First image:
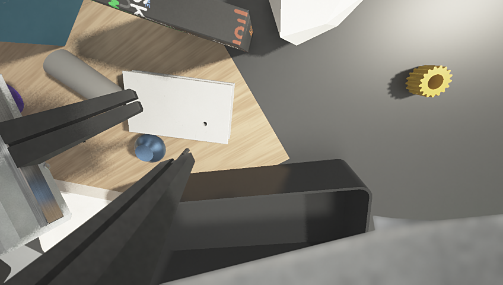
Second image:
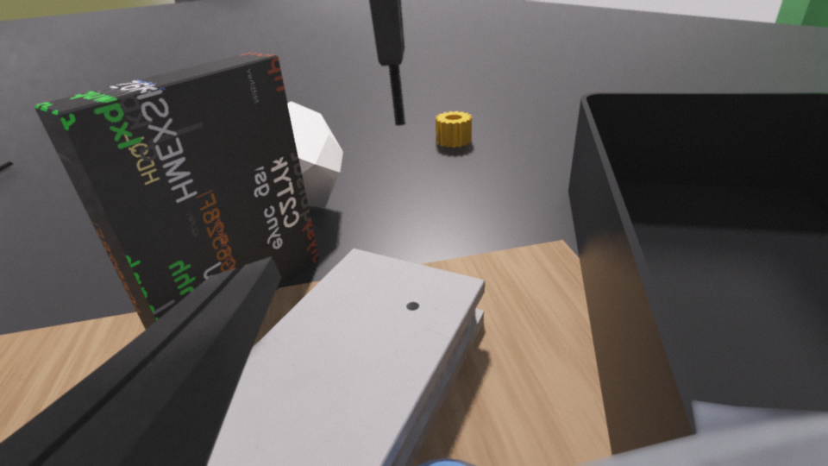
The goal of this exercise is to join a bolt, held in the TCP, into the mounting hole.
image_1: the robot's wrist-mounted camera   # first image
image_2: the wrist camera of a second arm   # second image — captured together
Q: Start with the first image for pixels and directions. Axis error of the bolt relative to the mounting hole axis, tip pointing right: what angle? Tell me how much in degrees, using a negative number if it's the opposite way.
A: -2
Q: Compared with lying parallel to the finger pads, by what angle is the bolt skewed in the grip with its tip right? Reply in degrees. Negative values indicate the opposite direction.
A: 0
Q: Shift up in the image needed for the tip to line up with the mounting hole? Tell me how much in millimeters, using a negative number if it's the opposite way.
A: -1.3
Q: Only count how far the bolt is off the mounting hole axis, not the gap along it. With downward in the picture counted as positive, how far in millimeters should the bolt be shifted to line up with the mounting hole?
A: +1.3 mm
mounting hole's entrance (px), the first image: (204, 123)
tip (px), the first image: (187, 150)
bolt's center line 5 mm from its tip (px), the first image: (185, 153)
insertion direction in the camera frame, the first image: [0.03, -0.38, 0.92]
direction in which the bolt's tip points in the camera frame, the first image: [0.00, -0.33, 0.94]
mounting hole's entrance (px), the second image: (412, 306)
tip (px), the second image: (400, 124)
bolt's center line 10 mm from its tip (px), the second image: (396, 85)
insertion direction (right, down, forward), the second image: [0.06, 0.84, 0.53]
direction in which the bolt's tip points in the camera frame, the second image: [0.09, 0.87, 0.49]
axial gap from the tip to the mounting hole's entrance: 59.9 mm
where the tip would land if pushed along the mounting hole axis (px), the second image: (413, 297)
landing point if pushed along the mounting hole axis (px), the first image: (209, 122)
